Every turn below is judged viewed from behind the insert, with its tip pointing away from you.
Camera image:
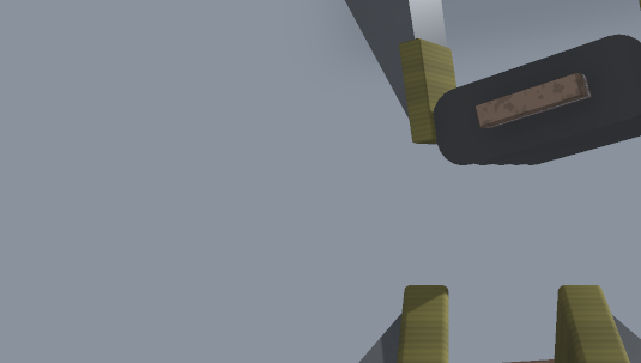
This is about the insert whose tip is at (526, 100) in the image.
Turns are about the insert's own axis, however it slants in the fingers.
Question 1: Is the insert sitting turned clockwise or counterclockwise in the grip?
Clockwise
